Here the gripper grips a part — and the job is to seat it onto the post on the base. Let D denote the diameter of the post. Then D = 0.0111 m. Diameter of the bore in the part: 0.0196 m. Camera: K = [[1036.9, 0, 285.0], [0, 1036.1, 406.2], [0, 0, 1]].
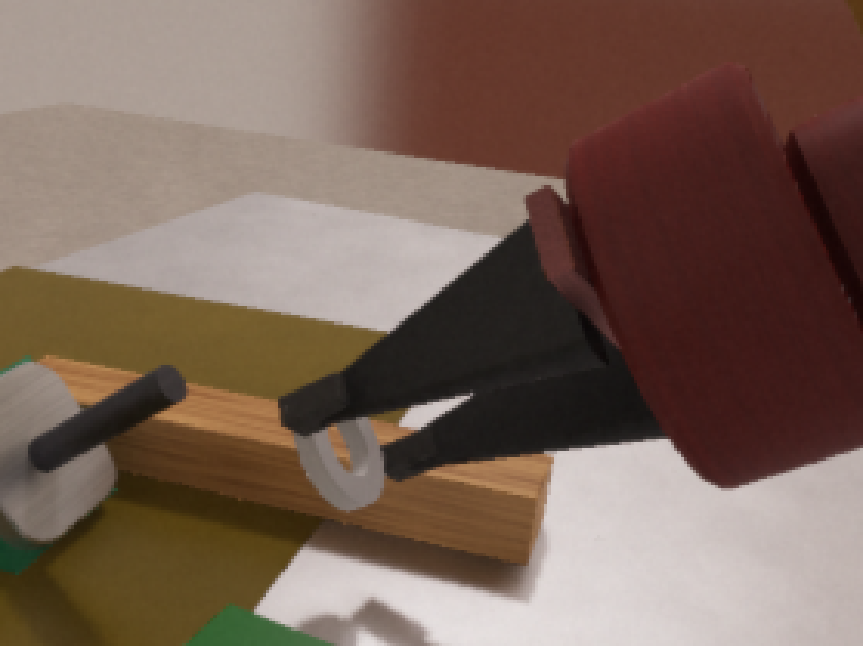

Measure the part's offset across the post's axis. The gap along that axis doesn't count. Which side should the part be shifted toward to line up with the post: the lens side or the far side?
the lens side

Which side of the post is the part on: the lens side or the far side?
the far side

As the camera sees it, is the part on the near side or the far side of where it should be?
the far side

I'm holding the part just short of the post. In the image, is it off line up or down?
down

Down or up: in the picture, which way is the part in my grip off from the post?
down

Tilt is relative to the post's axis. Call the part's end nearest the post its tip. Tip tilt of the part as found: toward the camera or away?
As found, the tip is tilted 3° toward the camera.

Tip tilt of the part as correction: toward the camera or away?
As correction, the tip should be tilted 3° away from the camera.
